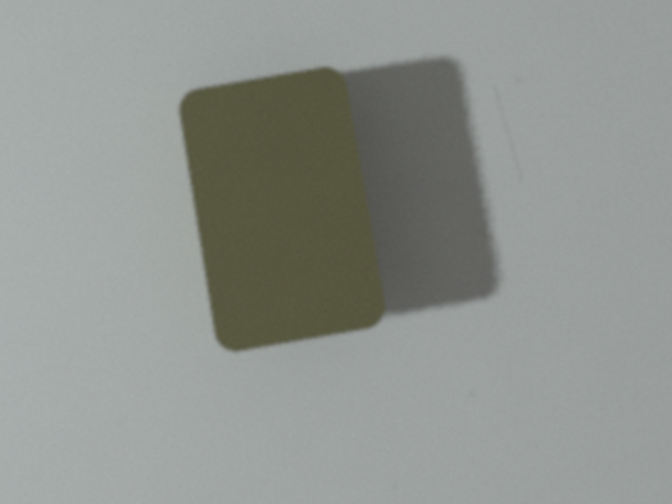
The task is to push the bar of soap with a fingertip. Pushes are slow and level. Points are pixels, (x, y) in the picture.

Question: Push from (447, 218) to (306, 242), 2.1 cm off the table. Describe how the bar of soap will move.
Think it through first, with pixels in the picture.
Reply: In the picture, it goes mostly left.
The center of mass is at (283, 205).
The push's line passes below the center of mass.
Pushing left, below the center of mass, turns it clockwise.
Answer: It slides, and turns clockwise by about 20° (seen from above).
